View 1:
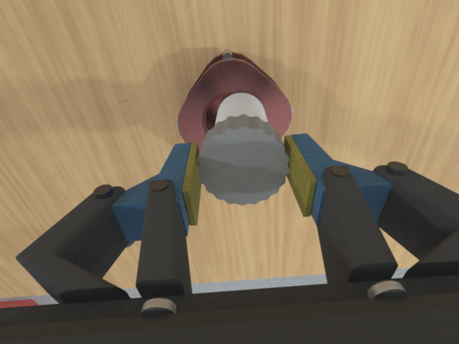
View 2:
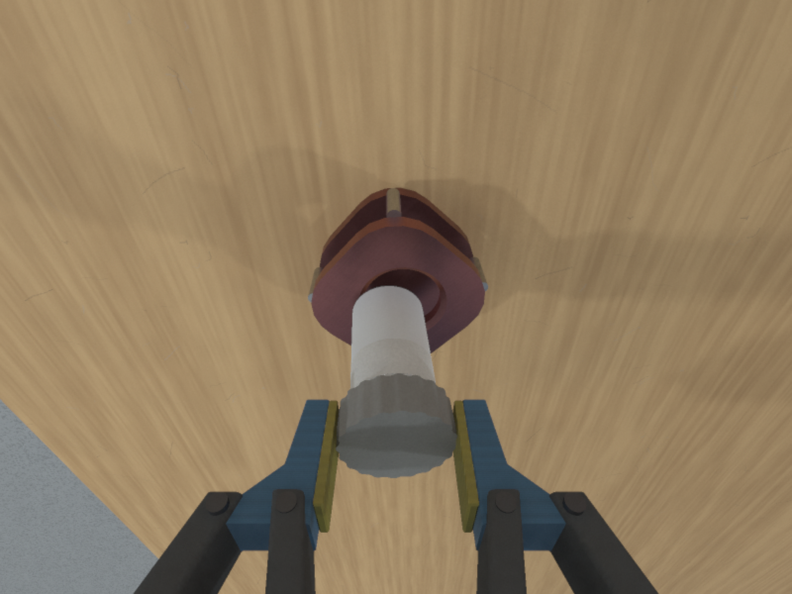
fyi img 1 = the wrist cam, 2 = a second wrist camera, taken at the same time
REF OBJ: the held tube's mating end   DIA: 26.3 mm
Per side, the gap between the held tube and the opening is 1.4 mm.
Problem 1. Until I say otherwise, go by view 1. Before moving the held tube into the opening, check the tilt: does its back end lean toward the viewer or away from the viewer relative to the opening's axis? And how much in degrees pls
1 deg toward

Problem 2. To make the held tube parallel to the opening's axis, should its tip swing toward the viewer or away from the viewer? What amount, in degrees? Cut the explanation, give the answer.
1 deg toward

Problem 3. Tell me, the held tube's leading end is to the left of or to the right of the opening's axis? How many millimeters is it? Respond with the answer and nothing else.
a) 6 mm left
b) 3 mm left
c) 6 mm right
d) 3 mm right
c

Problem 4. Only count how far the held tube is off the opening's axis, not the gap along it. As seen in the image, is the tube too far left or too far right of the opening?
Too far right

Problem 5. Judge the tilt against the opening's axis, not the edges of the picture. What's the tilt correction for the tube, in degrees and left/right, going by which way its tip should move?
2° left

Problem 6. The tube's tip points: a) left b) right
b

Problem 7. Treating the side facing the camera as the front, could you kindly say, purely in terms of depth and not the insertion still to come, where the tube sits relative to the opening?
In front of it
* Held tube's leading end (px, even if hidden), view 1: (240, 116)
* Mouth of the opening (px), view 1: (231, 122)
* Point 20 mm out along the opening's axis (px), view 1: (231, 137)
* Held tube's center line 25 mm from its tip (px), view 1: (241, 134)
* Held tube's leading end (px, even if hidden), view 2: (387, 312)
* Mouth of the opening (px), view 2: (402, 304)
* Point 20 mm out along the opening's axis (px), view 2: (405, 341)
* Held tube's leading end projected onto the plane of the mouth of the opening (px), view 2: (387, 311)
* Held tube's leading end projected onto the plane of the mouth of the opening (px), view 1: (240, 115)

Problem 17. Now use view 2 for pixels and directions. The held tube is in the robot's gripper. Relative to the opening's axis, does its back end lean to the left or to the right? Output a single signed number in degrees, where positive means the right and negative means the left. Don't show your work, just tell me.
2

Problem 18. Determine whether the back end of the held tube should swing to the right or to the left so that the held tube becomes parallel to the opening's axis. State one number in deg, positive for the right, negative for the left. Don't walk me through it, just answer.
-2

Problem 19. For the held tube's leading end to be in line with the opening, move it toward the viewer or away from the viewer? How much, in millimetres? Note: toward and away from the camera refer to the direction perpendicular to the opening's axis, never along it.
3 mm toward

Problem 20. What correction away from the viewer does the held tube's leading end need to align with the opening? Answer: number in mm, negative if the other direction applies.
-3
